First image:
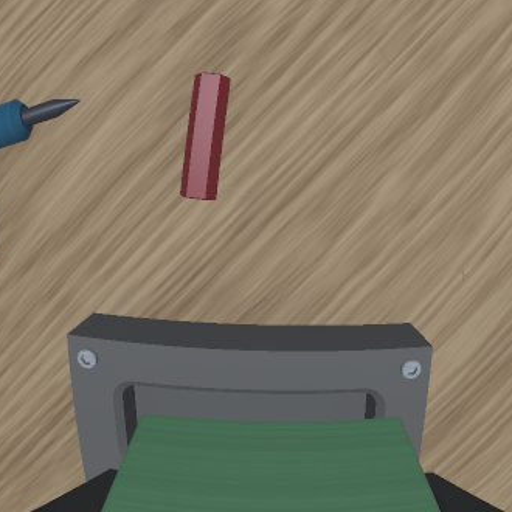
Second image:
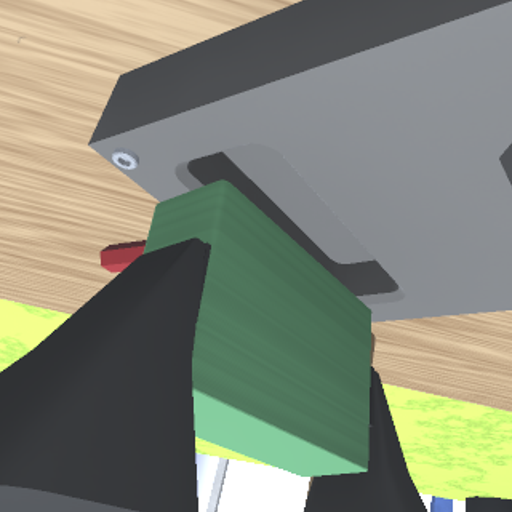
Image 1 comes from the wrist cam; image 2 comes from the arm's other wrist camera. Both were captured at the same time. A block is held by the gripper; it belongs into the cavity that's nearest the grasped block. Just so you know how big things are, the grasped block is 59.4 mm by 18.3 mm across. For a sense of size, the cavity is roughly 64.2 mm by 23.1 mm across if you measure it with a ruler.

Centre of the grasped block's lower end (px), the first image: [271, 450]
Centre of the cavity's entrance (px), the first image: [248, 435]
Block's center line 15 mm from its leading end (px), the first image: [271, 493]
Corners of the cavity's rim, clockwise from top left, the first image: [119, 386], [378, 394], [371, 467], [127, 460]
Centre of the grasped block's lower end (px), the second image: [278, 265]
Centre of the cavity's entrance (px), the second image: [304, 242]
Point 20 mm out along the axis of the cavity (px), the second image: [288, 317]
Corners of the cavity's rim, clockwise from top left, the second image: [176, 171], [264, 146], [402, 297], [330, 305]
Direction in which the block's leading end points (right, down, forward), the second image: [0.04, -0.86, 0.51]
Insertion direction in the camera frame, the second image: [0.14, -0.87, 0.47]
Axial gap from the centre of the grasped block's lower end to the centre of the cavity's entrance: 9.3 mm
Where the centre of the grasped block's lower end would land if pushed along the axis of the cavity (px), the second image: [286, 231]
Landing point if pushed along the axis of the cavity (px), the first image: [270, 430]

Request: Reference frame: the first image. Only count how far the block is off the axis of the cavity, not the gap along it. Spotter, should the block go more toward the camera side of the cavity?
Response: No

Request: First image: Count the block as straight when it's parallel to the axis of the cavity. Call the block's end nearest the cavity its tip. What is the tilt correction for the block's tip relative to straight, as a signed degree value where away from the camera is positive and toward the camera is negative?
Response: +7°

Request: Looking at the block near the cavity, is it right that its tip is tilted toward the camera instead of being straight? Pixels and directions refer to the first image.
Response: Yes

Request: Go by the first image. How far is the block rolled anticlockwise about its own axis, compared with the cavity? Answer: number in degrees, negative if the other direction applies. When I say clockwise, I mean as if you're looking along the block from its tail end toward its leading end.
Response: +1
